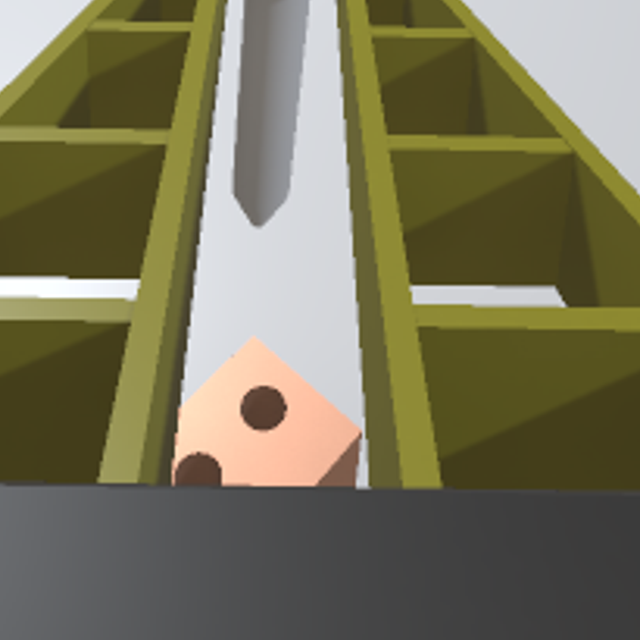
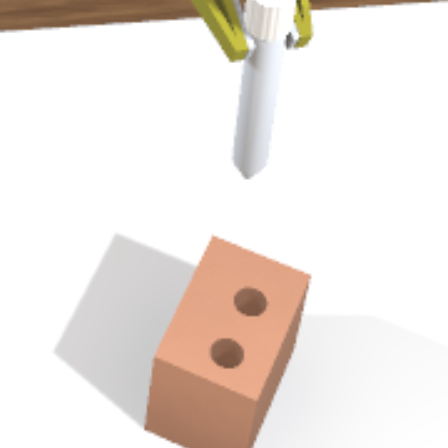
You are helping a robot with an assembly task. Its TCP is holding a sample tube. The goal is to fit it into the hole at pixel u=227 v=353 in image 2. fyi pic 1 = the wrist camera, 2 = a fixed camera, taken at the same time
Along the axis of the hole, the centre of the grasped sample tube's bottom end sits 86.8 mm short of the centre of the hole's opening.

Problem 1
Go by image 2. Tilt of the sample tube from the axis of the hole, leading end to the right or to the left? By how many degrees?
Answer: 1° right
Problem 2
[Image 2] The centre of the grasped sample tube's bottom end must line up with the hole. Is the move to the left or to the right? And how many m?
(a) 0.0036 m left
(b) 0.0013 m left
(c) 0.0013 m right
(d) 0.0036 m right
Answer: d
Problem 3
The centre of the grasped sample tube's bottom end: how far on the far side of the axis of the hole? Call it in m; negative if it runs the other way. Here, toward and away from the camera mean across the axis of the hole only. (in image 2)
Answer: 0.0084
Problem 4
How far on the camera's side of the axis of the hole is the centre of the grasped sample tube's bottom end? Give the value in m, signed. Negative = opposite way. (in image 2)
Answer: -0.0084
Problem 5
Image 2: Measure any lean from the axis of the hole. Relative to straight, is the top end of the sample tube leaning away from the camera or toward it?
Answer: It leans 4 degrees toward the camera.
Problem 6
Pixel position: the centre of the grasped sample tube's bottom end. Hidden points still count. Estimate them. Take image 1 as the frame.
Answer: x=257, y=222
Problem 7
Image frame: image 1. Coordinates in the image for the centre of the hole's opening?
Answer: x=263, y=408
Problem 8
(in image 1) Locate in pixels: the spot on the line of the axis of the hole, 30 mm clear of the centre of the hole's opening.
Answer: x=263, y=341
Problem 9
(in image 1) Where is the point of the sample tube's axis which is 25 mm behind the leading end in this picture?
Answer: x=265, y=129
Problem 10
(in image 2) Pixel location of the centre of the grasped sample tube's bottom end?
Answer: x=247, y=175
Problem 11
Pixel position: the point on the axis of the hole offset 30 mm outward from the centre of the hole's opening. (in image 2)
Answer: x=236, y=303
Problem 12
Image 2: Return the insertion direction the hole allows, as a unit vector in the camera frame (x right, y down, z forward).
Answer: [0.02, 0.71, 0.70]
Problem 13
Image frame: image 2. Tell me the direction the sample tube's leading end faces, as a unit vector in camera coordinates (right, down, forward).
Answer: [0.06, 0.67, 0.74]
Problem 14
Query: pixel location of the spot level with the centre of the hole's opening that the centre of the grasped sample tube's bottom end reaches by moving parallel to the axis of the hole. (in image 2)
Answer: x=220, y=329
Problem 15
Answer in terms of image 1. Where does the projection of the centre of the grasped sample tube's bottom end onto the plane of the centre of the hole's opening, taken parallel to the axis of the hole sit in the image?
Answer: x=258, y=445
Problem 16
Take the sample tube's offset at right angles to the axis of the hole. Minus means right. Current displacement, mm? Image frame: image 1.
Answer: 1.3 mm
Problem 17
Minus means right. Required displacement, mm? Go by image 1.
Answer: -1.3 mm
